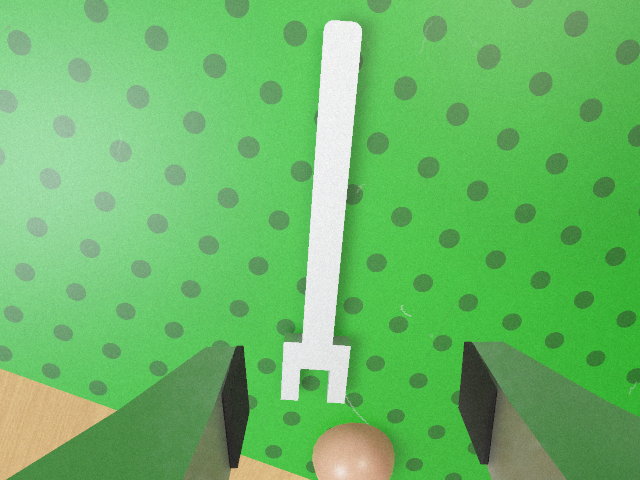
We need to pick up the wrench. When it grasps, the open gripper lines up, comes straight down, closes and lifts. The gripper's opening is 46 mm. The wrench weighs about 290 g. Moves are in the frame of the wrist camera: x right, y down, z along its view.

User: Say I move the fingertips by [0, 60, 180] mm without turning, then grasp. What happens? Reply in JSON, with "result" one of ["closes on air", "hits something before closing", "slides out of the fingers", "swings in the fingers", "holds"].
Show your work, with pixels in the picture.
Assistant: Open fingertips: [292, 391] and [370, 390]
Their height above the table: 2 mm
Way in: a finger hits the wrench at [289, 399].
Answer: {"result": "hits something before closing"}

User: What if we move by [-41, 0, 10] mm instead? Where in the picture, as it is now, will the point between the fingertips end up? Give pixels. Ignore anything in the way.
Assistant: [177, 364]

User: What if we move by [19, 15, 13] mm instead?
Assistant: [426, 423]
